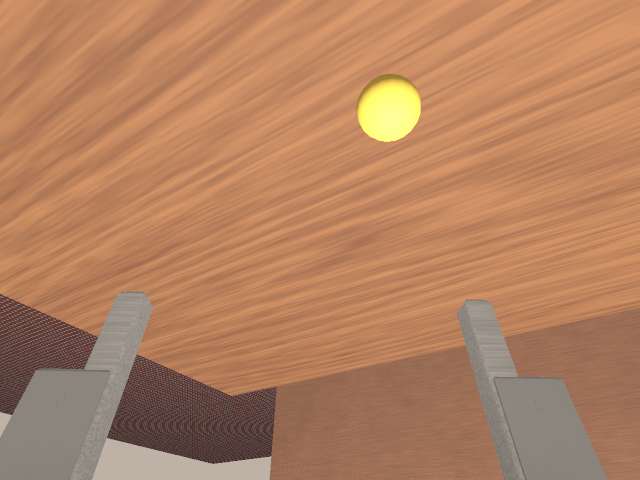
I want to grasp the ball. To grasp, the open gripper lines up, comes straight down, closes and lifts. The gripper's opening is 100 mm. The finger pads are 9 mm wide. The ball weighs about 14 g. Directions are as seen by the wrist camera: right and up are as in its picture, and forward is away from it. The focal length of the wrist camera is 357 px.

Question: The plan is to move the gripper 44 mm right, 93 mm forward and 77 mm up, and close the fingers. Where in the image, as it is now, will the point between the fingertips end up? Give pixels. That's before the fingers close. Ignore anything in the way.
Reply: (388, 142)

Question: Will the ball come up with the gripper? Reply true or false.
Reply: false

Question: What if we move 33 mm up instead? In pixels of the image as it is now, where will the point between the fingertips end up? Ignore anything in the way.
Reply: (307, 200)

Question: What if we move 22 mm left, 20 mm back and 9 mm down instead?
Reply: (221, 345)

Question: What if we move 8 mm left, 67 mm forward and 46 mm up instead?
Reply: (297, 188)

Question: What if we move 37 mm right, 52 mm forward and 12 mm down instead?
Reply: (388, 307)
